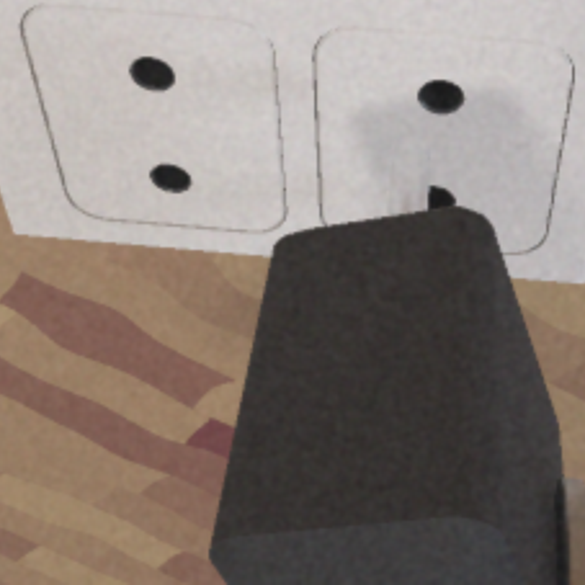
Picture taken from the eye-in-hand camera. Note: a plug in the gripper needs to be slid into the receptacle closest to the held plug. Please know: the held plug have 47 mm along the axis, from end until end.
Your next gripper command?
Swing the plug's back end 2° to the left, pivoting on its leading end. Twist it 17° clockwise, as seen from its back end. Move the plug 2.6 mm away from the viewer. Then push it straight in.
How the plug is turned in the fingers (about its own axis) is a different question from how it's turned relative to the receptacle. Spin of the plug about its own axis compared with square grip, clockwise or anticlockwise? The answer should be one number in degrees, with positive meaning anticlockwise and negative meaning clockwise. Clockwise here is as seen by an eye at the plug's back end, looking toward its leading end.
+17
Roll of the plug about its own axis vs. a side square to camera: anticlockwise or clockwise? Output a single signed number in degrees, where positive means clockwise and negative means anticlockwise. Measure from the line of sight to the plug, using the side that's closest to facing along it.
-16
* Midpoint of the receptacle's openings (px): (437, 151)
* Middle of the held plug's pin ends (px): (432, 205)
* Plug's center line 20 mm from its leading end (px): (426, 359)
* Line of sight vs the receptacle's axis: 46°
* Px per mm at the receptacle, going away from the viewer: 5.4
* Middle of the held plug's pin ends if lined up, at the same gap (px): (431, 220)
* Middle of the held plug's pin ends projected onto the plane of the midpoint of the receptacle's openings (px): (438, 136)
